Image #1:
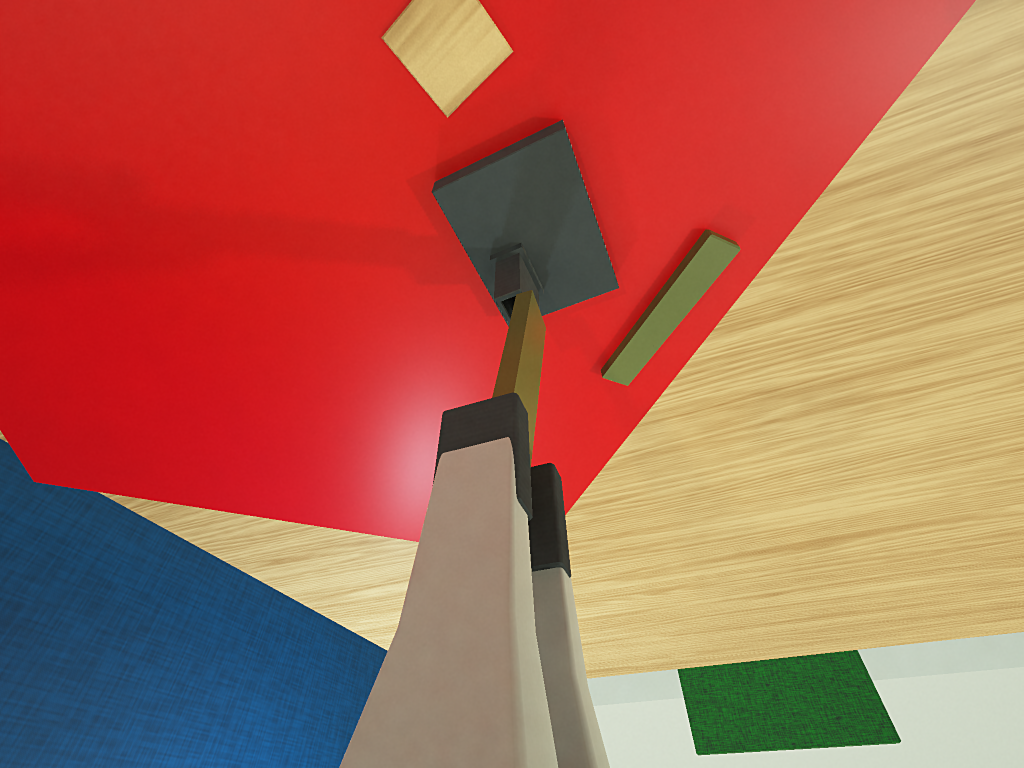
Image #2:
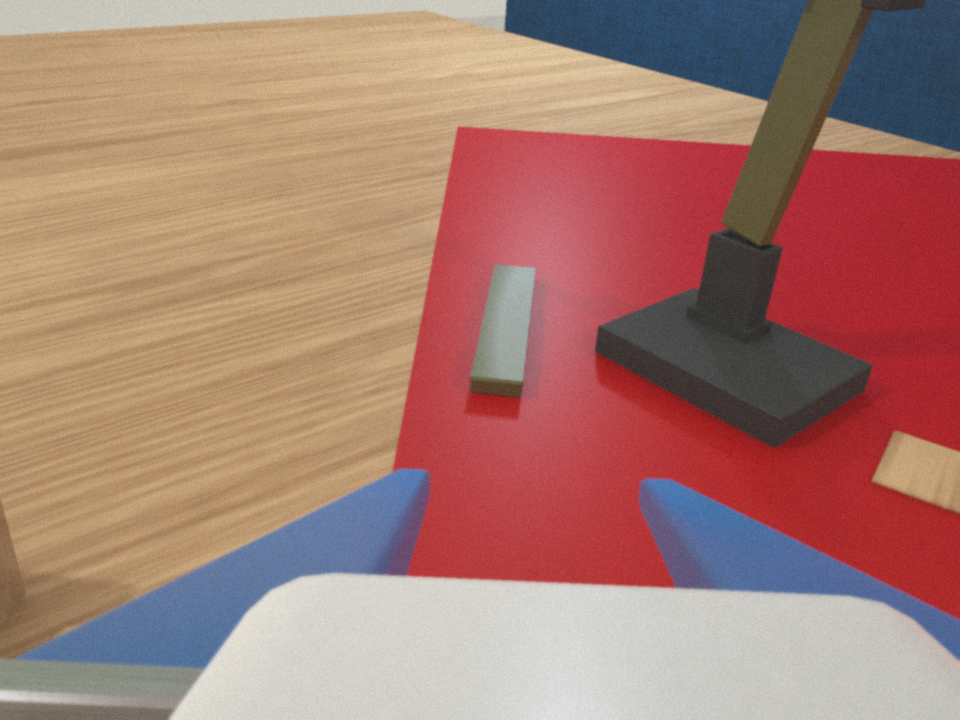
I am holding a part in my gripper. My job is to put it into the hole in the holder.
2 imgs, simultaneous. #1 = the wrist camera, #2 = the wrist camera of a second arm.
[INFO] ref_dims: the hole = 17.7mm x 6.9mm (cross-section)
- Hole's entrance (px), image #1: (518, 315)
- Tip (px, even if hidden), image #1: (531, 310)
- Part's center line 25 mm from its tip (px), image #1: (526, 343)
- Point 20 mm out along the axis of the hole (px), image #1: (518, 346)
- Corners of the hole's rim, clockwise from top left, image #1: (501, 301), (517, 295), (534, 328), (519, 333)
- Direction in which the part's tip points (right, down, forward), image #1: [0.11, -0.60, 0.79]
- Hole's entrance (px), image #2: (746, 239)
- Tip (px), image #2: (745, 234)
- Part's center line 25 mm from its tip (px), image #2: (773, 166)
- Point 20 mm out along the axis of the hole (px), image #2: (758, 184)
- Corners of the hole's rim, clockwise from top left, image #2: (719, 233), (730, 230), (773, 245), (762, 250)
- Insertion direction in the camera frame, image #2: [-0.06, 0.87, 0.50]
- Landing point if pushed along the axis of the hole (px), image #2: (742, 247)
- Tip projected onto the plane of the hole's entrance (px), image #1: (531, 303)
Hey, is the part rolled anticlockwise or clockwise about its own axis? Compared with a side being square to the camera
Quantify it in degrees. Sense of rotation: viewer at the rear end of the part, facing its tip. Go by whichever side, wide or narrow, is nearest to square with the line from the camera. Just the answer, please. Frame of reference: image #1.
27.2° anticlockwise
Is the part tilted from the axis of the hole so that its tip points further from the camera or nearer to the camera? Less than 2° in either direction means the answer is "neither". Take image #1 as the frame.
Further
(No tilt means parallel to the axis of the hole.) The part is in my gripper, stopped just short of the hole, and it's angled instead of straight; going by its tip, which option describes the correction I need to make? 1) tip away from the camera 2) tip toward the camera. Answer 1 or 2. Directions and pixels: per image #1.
2
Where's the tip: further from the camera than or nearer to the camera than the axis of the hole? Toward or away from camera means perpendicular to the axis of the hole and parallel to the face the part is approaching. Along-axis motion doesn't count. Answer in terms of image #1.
Nearer
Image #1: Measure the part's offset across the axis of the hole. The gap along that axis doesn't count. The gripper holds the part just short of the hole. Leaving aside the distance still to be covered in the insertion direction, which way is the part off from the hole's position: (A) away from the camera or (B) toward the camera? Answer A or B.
B
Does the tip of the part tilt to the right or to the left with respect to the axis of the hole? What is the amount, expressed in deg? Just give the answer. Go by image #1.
6.1° right
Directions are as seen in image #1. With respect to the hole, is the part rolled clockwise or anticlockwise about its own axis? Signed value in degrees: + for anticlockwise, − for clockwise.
-3.9
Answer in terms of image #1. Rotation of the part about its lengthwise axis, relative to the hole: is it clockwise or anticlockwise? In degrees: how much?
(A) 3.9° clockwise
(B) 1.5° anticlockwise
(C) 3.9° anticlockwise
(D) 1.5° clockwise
A
